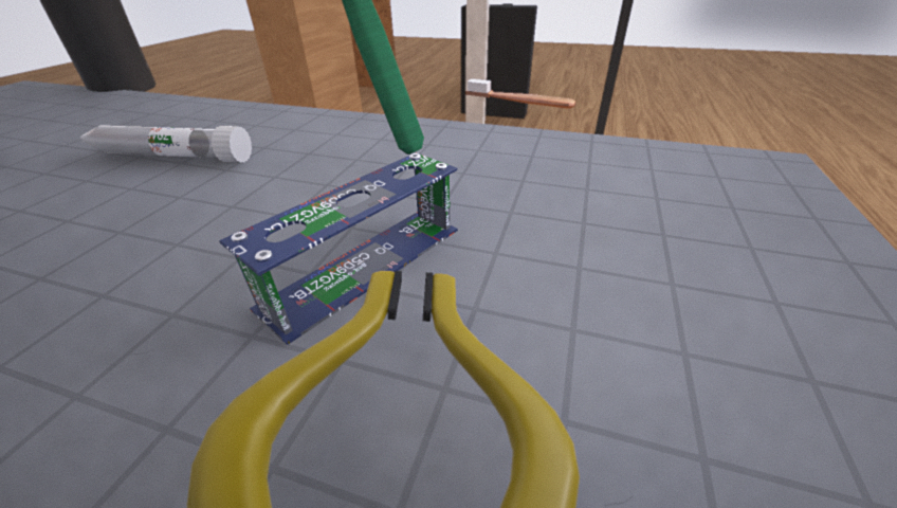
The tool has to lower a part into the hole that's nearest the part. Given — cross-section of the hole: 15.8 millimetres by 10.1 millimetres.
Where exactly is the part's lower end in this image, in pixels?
(414, 151)
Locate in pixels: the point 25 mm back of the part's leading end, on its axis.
(393, 96)
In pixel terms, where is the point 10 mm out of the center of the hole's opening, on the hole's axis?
(405, 152)
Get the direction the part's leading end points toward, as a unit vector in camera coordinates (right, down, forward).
[0.33, 0.85, 0.42]
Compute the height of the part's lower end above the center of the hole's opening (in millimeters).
8.7 mm
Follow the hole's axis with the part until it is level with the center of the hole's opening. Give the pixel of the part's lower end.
(415, 168)
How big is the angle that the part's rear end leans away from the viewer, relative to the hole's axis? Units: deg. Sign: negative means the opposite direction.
13
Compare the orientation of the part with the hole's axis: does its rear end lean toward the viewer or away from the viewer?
Away
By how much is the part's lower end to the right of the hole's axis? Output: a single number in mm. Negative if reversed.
4.1
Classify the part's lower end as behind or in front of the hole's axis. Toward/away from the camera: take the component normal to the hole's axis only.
Behind
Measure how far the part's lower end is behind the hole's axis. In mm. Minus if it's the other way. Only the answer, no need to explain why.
3.6
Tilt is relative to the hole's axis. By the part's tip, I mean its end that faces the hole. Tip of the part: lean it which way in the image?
Left
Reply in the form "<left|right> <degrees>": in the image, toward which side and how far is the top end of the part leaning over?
left 17
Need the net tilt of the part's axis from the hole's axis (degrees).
21 degrees
